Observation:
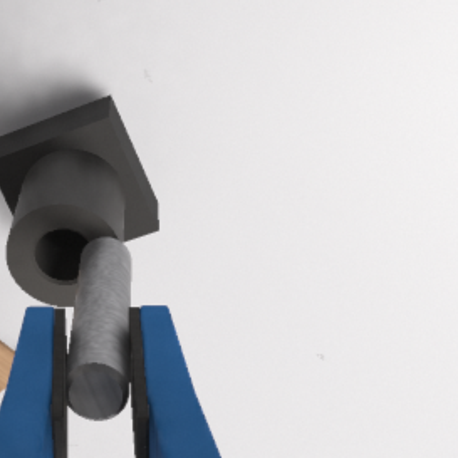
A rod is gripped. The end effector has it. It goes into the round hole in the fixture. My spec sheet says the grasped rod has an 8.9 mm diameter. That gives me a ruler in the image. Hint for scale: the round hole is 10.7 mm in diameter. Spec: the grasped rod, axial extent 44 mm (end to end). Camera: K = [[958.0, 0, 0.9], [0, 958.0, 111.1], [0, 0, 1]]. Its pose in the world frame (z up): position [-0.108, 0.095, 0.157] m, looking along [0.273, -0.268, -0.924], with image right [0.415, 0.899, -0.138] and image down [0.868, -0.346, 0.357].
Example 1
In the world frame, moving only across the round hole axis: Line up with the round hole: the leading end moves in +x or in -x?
-x
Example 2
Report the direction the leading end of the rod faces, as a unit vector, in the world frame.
[0.08, -0.04, -1.00]
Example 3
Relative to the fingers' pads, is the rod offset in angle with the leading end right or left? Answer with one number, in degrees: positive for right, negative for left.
+3
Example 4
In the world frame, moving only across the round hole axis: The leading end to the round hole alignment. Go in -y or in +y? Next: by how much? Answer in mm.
-y, 7.5 mm
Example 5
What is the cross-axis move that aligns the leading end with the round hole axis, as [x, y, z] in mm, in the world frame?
[-2.2, -7.5, 0.0]
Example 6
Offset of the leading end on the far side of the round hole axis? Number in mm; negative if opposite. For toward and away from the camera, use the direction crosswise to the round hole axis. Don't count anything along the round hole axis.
-1.6
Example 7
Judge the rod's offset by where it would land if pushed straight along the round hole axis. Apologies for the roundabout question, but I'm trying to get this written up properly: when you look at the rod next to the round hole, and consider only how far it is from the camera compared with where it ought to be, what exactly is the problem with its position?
It's too close to the camera
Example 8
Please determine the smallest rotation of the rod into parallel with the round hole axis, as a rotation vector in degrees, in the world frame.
[2, 5, 0]
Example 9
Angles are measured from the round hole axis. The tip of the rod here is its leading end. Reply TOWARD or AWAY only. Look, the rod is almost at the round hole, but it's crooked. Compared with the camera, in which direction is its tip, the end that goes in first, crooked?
AWAY
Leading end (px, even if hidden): (106,258)
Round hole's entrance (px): (63,256)
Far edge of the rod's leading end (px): (104,276)
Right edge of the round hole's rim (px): (92,260)
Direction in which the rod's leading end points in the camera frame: [0.14, -0.27, 0.95]
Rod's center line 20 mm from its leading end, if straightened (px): (101,321)
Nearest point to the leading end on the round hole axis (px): (62,260)
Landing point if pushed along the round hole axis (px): (106,254)
